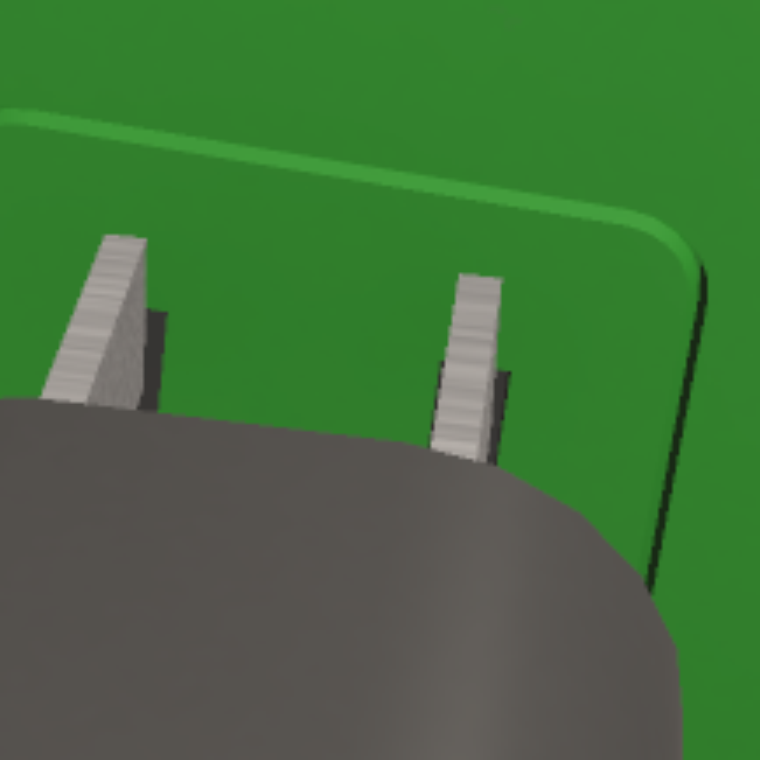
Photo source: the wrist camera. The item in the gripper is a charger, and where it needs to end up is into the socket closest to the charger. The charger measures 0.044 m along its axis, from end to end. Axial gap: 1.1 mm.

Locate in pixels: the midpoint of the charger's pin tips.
(300, 325)
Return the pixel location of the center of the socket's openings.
(293, 418)
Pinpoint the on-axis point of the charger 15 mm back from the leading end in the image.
(229, 600)
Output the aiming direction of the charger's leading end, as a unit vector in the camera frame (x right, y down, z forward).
[0.15, -0.35, 0.92]
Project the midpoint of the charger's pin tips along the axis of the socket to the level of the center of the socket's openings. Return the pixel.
(304, 307)
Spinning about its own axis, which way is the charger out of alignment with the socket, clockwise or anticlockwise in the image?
It's out anticlockwise.
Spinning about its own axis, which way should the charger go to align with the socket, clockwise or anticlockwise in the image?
It should go clockwise.
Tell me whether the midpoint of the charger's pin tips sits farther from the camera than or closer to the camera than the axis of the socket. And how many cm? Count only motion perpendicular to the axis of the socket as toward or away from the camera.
0.5 cm closer
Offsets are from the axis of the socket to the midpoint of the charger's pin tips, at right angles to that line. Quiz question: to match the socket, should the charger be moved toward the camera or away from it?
Away from it
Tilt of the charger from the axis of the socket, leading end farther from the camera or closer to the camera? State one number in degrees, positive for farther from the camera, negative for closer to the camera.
1
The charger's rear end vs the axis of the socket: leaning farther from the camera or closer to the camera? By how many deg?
1° closer
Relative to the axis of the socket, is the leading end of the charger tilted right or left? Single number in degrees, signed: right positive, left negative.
0
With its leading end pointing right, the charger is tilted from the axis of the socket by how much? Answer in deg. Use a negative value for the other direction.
0
